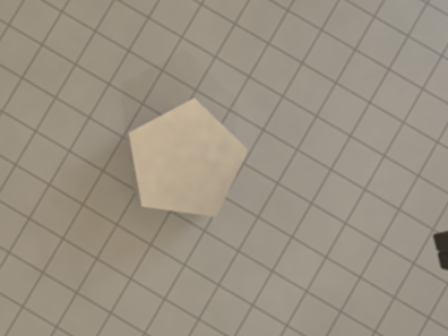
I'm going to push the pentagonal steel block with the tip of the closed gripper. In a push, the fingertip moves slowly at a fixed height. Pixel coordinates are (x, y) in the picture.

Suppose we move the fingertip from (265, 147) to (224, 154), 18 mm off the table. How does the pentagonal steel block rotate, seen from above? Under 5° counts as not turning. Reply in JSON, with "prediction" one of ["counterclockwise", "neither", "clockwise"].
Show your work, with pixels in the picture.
In the picture, it goes mostly left.
The center of mass is at (181, 161).
The push's line passes through the center of mass.
Pushing left, through the center of mass, slides it with almost no turn.
Answer: {"prediction": "neither"}
